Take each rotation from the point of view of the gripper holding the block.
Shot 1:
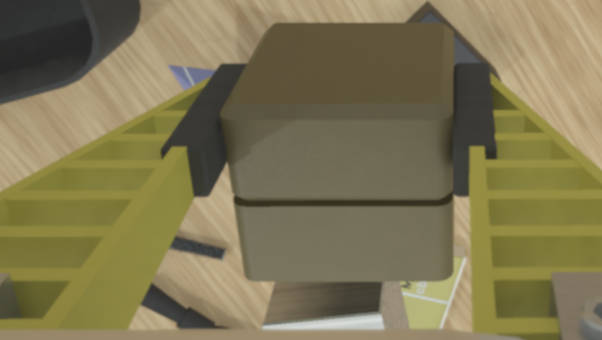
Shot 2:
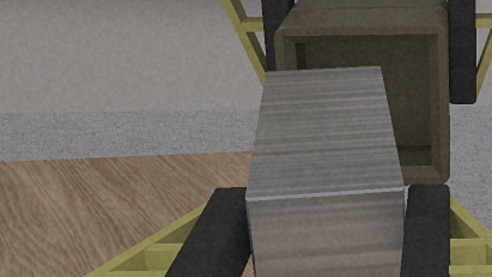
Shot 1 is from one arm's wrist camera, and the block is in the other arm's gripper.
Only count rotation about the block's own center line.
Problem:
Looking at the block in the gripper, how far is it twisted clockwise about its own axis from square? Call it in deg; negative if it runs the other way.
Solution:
0
